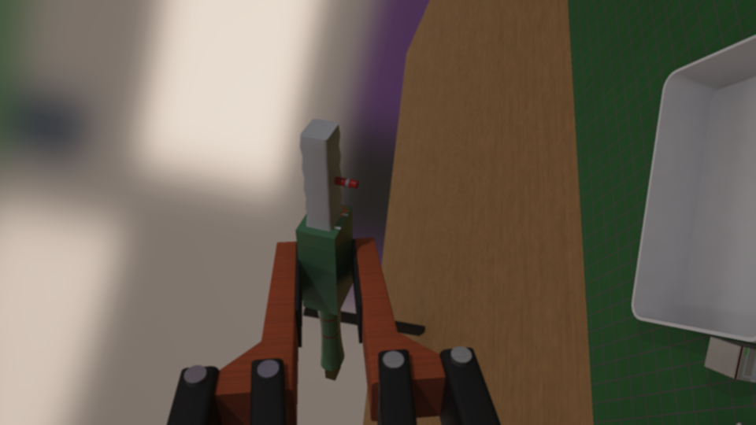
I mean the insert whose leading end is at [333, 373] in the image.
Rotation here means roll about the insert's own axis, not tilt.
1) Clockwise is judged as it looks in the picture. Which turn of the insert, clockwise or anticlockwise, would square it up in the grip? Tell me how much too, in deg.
Anticlockwise, 23 degrees
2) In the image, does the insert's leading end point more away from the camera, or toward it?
Away
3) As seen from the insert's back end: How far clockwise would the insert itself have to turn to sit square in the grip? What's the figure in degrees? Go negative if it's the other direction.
-23
